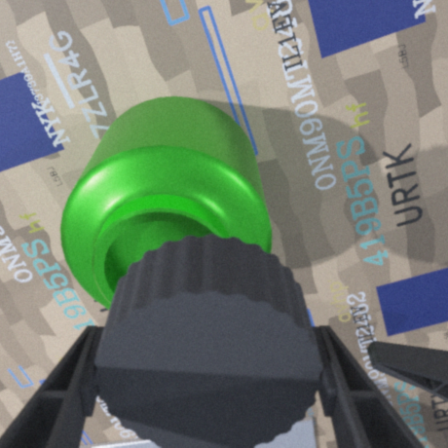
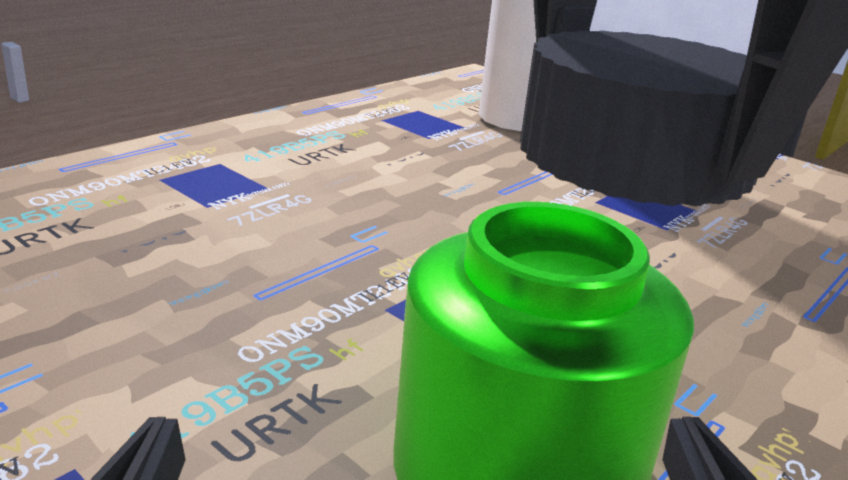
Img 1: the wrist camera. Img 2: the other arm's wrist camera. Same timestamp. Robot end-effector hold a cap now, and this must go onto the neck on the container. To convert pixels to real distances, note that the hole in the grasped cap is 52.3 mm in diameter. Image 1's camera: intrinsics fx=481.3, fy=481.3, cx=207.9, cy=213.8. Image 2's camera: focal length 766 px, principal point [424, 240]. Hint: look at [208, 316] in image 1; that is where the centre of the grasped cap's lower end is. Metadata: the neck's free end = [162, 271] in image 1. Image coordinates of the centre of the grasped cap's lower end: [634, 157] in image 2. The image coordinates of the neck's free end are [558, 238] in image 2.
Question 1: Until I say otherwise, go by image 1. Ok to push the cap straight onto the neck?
No. Shift the cap 16 mm left and 6 mm to the far side. Then slide it straight on.
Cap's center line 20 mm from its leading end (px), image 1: [208, 368]
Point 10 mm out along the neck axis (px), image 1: [160, 289]
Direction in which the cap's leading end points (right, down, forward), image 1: [0.01, -0.48, 0.88]
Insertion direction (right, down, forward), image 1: [0.00, -0.48, 0.88]
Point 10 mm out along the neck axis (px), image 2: [564, 205]
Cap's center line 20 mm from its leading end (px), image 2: [652, 77]
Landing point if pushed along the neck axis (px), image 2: [611, 262]
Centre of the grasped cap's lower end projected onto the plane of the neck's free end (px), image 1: [208, 260]
